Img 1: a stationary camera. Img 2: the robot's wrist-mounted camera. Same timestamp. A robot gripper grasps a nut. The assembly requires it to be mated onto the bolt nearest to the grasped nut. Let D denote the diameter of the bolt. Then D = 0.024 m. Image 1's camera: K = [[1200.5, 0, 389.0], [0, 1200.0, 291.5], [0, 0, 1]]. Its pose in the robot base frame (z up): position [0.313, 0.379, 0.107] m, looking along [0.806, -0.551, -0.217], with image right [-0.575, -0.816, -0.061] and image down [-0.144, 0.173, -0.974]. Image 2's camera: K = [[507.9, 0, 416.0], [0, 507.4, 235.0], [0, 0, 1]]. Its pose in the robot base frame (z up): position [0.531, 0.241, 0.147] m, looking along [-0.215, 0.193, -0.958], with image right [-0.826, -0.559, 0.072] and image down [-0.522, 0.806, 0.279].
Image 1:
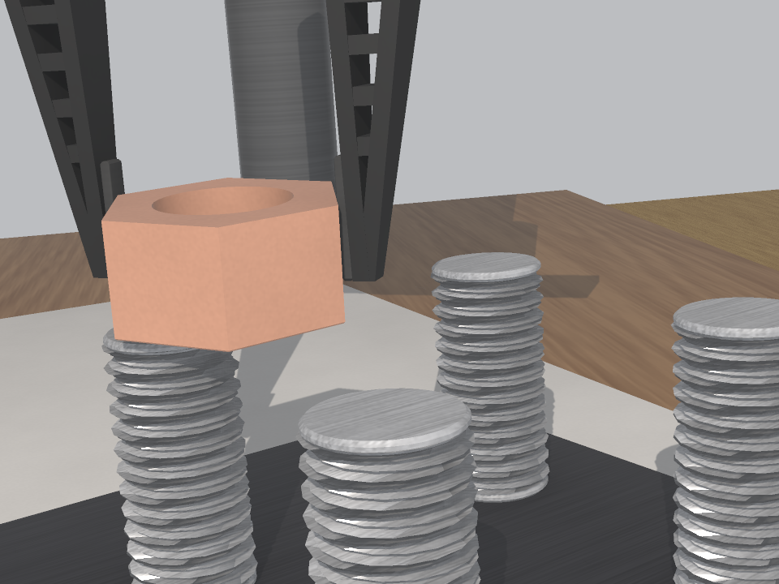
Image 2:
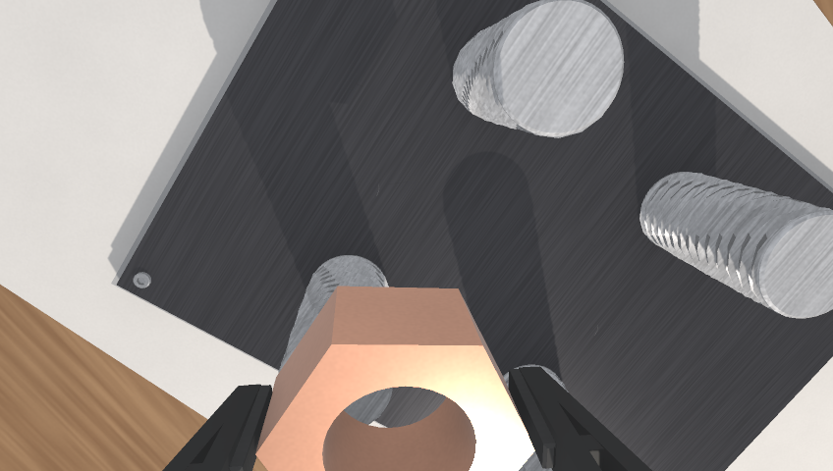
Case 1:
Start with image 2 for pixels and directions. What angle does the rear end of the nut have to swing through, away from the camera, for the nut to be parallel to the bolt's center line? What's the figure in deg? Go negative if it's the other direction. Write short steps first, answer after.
If it were straight, the nut would be seen about 32° from end-on
It's seen about 35° from end-on
Its rear end leans 35 - 32 = 3° farther from the camera, so its leading end points closer to the camera
So: -3
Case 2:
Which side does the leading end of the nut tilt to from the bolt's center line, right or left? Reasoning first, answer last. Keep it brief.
Leading end at [392, 376]
20 mm back along its center line: [400, 450]
If it were straight, that would be at [396, 445]
The difference has a component of 4.5 px right
At about 6.31 px/mm, that's 4.5 / 6.31 = 0.7 mm
Its rear end leans asin(0.7 / 20) = 2° that way, so its leading end points left
So: left
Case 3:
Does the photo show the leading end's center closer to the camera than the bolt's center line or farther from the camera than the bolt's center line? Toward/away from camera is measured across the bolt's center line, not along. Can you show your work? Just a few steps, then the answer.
Image 2: leading end at [392, 376], bolt at [335, 387]
Image 1: leading end at [232, 313], bolt at [168, 328]
Let g be the gap along the axis, d the offset away from image 2's camera, and s the offset to the right in image 2
s ≈ 11.1 mm
In image 2 it looks -3.1 mm out along the axis: 0.54 g + 0.83 d - 0.08 s = -3.1
In image 1 it looks 1.4 mm out along the axis: 0.97 g - 0.19 d - 0.14 s = 1.4
Solving: g = 2.2 mm, d = -4.1 mm
So: closer
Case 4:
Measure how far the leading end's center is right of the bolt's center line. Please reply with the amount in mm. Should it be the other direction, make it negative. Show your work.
Leading end at [392, 376], bolt at [335, 387]
Gap along the axis ≈ 2.2 mm
Pushed straight on, it lands at [392, 370]
Its miss has a component of 56.0 px right
Scale that way ≈ 5.03 px/mm
Offset = 56.0 / 5.03 = 11.1 mm
So: 11.1
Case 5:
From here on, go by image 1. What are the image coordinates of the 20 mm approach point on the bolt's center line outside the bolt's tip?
[157, 217]
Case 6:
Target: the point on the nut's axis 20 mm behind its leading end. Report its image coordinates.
[223, 202]
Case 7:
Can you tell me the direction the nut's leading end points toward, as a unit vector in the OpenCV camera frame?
[0.05, 0.96, 0.27]
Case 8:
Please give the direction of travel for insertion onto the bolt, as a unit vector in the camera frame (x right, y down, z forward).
[0.06, 0.97, 0.22]
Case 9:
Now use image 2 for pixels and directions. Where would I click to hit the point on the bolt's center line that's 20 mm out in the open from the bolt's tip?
[325, 456]
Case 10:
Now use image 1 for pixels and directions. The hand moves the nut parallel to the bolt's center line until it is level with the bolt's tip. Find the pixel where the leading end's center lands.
[234, 325]
